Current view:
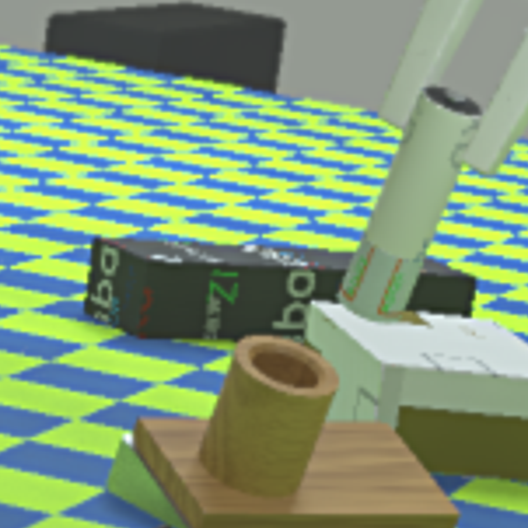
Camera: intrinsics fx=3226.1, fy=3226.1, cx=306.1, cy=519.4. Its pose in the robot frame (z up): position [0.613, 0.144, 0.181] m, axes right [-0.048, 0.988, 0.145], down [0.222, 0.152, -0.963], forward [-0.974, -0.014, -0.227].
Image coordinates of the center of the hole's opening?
[287, 365]

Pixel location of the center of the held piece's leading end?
[368, 308]

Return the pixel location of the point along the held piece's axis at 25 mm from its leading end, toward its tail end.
[410, 206]

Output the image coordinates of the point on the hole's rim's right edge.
[320, 378]

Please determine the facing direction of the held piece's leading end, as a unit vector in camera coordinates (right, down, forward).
[-0.35, 0.84, 0.42]

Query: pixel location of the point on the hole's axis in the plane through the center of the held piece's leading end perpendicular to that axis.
[309, 307]

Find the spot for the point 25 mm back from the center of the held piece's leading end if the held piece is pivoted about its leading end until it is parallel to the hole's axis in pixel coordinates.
[406, 208]

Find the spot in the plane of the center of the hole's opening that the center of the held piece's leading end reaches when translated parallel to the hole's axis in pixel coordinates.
[345, 366]

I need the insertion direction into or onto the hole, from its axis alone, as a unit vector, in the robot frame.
[-0.29, -0.19, -0.94]

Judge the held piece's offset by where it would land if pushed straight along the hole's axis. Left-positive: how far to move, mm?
11.9 mm

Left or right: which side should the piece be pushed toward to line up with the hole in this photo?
left

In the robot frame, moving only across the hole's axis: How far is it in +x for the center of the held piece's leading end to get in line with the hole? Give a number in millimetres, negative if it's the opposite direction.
8.7

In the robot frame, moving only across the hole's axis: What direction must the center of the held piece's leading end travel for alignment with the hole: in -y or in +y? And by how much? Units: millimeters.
12.4 mm -y

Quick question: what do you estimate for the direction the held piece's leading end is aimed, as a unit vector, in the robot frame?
[-0.20, -0.22, -0.95]

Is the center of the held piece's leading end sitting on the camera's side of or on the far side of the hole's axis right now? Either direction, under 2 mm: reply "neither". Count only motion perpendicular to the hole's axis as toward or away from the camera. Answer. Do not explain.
far side

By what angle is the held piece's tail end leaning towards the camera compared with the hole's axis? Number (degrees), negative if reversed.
-5

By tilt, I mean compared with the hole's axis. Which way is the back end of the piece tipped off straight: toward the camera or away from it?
The back end is tipped away from the camera.

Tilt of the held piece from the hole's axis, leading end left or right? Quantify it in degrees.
1° left

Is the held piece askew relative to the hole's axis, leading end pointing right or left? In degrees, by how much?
1° left

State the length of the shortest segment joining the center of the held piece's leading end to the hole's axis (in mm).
15.1
